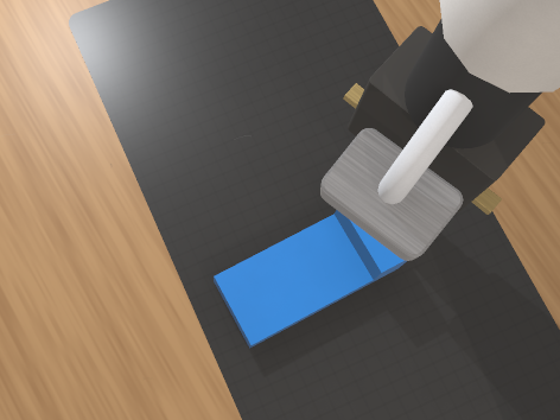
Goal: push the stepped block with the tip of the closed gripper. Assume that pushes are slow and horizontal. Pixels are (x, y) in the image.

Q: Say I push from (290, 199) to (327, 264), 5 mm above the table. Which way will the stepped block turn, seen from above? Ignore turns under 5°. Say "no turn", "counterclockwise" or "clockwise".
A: clockwise
